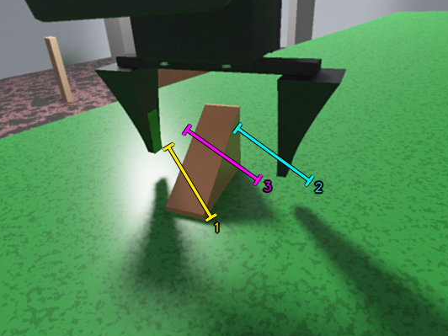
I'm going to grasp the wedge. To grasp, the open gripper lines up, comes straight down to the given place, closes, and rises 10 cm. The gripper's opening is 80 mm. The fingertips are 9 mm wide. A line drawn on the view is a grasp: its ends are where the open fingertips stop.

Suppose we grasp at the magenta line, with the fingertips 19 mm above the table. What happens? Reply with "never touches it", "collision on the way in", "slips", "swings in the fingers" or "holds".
holds
